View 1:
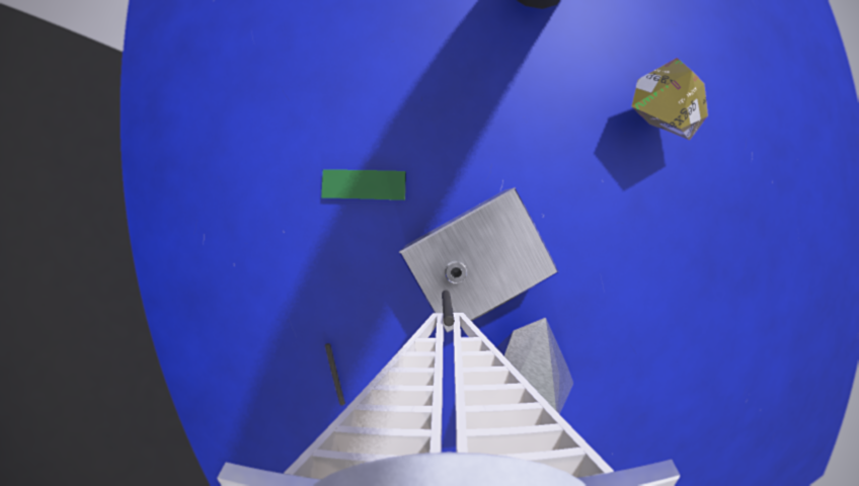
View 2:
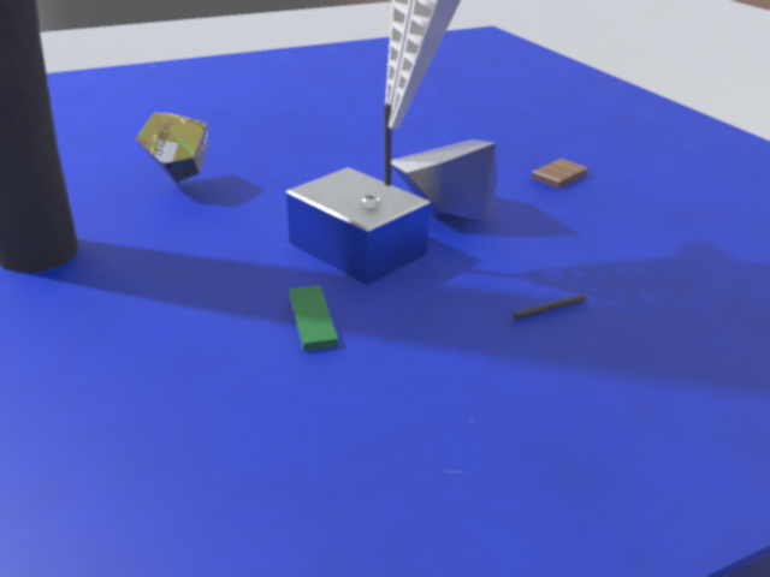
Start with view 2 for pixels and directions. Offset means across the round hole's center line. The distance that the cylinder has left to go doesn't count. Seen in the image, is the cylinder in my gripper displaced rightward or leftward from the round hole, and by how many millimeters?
Rightward, 10 mm
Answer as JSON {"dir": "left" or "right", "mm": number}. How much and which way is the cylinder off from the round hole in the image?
{"dir": "right", "mm": 10}
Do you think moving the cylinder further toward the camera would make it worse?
Yes
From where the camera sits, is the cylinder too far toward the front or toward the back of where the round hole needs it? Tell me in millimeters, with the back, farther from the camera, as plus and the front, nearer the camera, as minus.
-2 mm
